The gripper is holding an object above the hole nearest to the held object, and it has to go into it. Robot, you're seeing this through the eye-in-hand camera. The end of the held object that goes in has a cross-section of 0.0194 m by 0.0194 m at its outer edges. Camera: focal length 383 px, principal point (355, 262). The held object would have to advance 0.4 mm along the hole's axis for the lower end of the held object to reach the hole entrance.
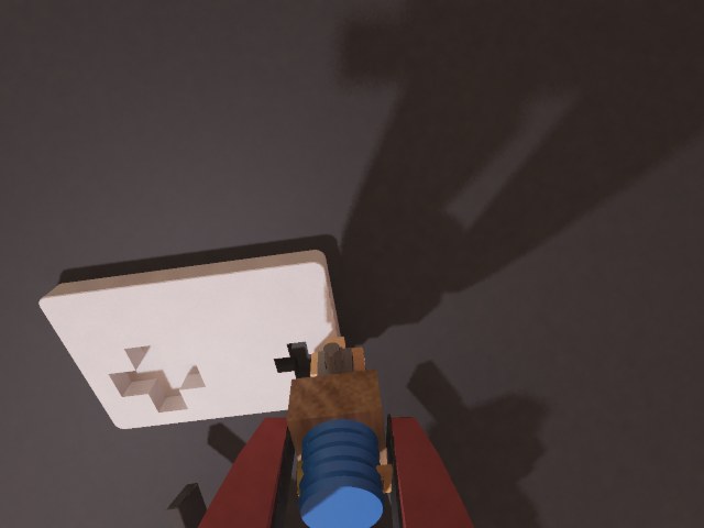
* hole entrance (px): (301, 362)
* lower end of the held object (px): (338, 356)
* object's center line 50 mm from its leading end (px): (341, 487)
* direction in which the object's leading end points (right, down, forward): [-0.06, -0.49, 0.87]
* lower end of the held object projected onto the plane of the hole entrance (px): (338, 355)
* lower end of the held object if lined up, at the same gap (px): (301, 363)
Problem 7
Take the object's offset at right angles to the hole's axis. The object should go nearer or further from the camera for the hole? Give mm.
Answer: Further, 5 mm.
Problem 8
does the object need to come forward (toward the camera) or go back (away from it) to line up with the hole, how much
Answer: back, 5 mm
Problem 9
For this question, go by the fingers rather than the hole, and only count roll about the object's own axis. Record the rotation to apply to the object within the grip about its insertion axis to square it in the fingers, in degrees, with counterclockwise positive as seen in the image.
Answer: -7°
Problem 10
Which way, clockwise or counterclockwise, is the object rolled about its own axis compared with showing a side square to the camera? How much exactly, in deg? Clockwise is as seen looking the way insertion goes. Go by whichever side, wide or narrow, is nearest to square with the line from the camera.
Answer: counterclockwise, 6 deg
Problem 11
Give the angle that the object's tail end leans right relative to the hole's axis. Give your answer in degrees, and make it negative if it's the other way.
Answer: 1
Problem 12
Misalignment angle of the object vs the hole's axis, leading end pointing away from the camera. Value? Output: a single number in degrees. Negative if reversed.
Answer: -1
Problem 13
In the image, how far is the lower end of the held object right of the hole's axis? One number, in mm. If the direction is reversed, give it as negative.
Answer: 14
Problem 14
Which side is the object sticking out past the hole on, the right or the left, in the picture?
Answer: right
